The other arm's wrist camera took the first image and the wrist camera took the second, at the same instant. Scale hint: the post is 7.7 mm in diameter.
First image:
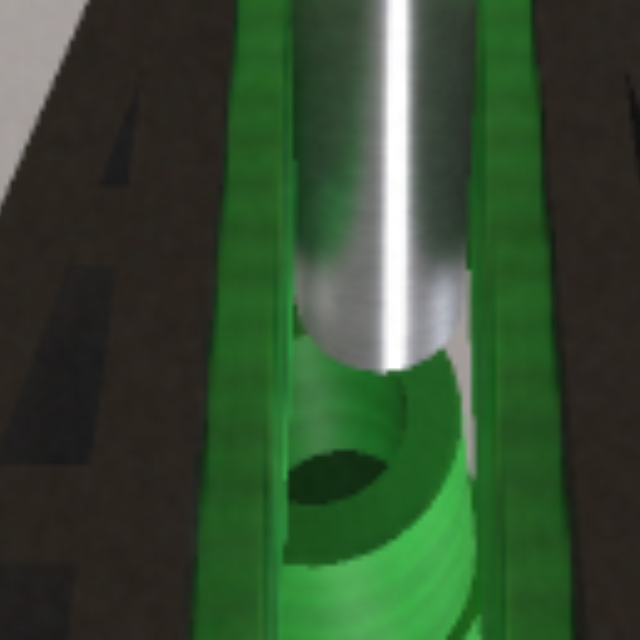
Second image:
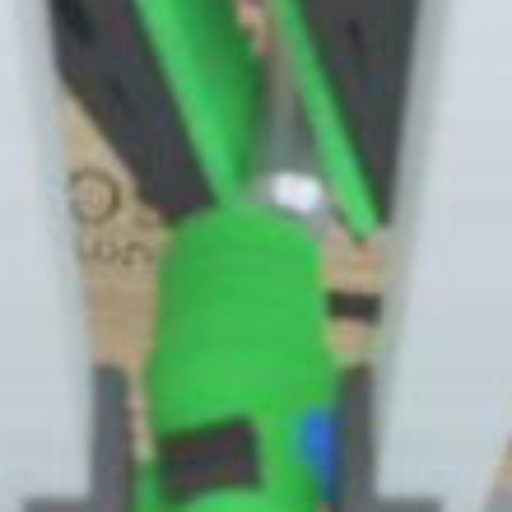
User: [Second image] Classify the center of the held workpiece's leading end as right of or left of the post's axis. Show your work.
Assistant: Leading end at (239, 271), post at (283, 225)
Gap along the axis ≈ 6.0 mm
Pushed straight on, it lands at (245, 221)
Its miss has a component of 38.1 px left
Scale that way ≈ 12.61 px/mm
Offset = 38.1 / 12.61 = 3.0 mm
So: left
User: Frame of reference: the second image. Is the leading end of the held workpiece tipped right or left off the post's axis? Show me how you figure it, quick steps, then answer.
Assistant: Leading end at (239, 271)
20 mm back along its center line: (239, 460)
If it were straight, that would be at (215, 460)
The difference has a component of 23.8 px right
At about 14.11 px/mm, that's 23.8 / 14.11 = 1.7 mm
Its back end leans asin(1.7 / 20) = 5° that way, so its leading end points left
So: left
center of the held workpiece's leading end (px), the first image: (319, 416)
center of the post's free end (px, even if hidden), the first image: (380, 311)
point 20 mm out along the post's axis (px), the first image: (377, 561)
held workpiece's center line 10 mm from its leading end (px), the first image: (337, 534)
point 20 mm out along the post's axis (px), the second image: (264, 405)
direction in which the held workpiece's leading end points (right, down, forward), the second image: [0.00, -0.76, 0.65]
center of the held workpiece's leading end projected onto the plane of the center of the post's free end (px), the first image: (318, 337)
